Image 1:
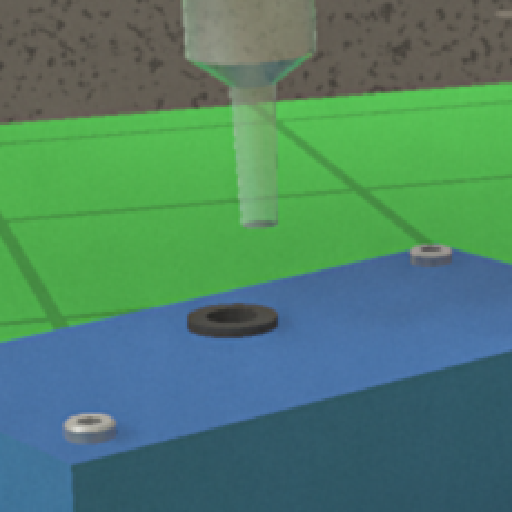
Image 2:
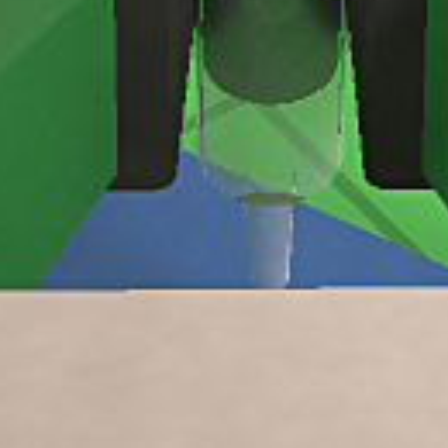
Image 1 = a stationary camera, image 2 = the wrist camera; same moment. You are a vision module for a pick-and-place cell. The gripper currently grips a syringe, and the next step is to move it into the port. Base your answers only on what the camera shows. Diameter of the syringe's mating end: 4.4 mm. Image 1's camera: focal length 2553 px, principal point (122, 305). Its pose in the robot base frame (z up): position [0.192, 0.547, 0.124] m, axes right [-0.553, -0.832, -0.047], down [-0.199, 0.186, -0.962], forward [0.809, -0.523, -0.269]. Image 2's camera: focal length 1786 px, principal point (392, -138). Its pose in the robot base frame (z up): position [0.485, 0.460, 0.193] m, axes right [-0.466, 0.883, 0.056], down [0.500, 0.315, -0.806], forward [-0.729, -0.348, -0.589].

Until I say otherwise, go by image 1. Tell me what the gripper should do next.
Shift the syringe 3 mm left and 5 mm to the far side. Then push it straight in.
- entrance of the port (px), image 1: (232, 315)
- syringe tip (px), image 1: (260, 224)
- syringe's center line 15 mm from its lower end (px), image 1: (252, 72)
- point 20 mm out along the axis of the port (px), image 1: (225, 121)
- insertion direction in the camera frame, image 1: [0.05, 0.96, 0.27]
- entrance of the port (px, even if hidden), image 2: (228, 394)
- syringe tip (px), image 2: (269, 277)
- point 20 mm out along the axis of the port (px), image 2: (228, 250)
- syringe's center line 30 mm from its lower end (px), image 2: (271, 41)
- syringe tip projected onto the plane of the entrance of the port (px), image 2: (268, 351)
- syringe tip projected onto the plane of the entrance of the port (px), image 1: (263, 329)
